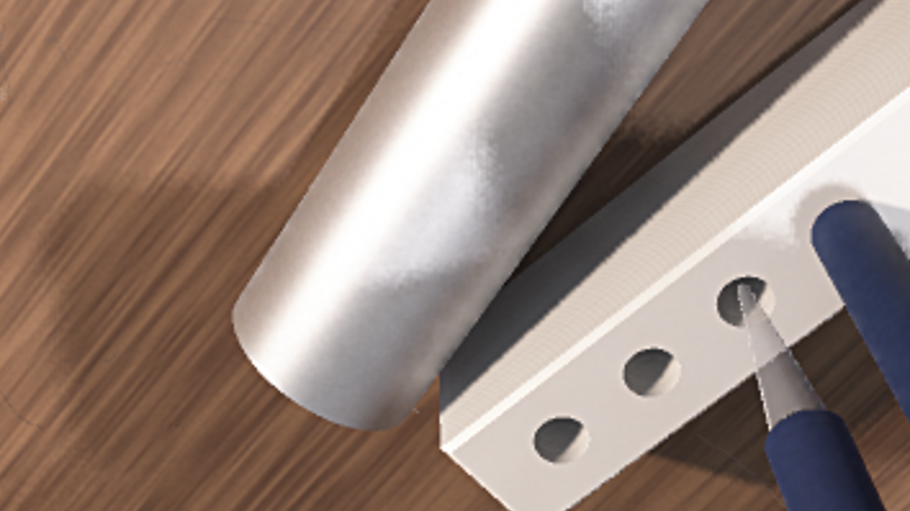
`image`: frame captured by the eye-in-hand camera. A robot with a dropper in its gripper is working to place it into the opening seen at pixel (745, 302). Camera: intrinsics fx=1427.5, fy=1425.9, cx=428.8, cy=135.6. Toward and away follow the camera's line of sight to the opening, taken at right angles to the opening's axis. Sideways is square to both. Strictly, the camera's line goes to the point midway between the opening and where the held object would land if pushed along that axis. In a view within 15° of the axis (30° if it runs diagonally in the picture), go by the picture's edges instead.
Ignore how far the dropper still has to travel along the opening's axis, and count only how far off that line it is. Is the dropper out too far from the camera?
No

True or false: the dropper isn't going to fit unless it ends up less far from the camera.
False

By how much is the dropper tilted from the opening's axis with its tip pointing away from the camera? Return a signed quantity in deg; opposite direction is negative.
-13

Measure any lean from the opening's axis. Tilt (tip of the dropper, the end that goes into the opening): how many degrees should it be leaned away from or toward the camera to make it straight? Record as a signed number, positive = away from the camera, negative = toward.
13°
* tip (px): [742, 287]
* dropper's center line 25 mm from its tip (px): [817, 465]
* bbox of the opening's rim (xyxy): [716, 276, 775, 327]
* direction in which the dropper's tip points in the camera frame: [-0.10, -0.57, 0.81]
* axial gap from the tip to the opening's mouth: 9.1 mm
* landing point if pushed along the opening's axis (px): [725, 248]
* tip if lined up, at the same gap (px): [763, 343]
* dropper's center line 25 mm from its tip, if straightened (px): [800, 422]
